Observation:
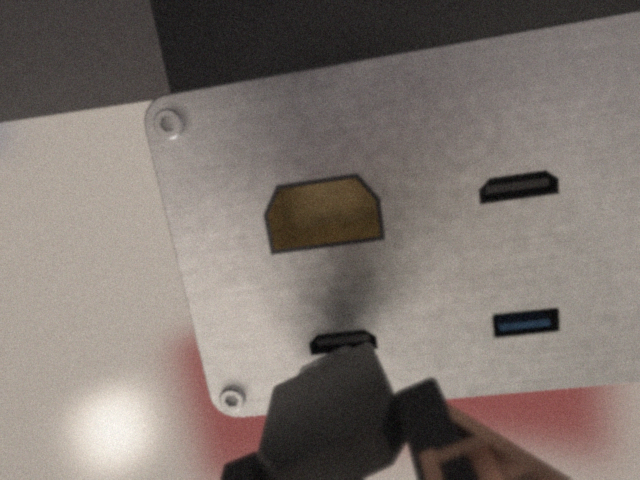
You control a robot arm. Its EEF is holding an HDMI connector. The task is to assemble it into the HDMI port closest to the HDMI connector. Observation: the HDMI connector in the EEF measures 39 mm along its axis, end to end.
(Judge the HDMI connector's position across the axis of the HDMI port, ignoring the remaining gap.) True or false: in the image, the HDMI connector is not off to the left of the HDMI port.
False

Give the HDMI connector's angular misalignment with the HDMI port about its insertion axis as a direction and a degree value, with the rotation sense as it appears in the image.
anticlockwise 17.3 deg

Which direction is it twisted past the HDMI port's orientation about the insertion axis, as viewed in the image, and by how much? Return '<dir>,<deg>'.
counterclockwise,17.3

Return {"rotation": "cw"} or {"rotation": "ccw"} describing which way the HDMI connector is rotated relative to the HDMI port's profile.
{"rotation": "ccw"}

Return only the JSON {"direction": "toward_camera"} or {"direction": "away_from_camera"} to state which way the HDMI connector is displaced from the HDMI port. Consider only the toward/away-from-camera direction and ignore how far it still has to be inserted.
{"direction": "away_from_camera"}

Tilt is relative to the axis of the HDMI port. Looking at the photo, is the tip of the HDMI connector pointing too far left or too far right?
It's pointing too far left.

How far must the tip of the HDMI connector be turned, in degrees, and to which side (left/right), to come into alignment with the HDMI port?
3.9 degrees, right

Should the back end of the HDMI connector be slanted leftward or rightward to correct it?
It should be slanted leftward.

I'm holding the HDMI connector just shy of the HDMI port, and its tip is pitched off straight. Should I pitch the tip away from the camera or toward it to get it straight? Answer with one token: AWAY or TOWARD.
TOWARD
